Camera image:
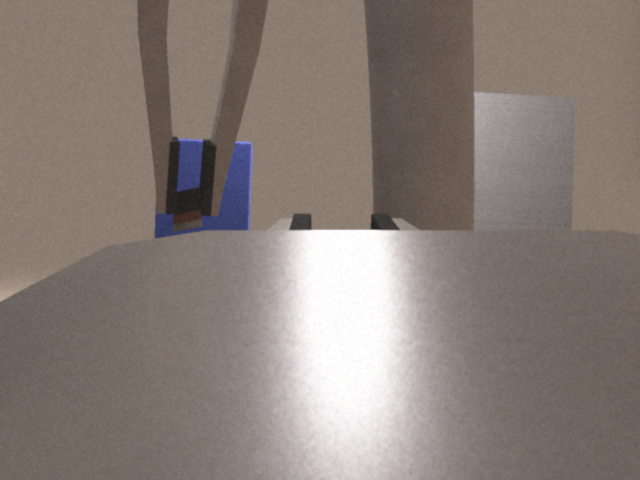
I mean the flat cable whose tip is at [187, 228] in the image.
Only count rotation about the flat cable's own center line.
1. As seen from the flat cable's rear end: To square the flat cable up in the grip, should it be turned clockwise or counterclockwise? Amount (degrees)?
Counterclockwise, 24°

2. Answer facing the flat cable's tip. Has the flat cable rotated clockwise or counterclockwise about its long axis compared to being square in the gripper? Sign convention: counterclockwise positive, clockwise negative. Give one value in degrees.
24

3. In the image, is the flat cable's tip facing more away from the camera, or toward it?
Toward
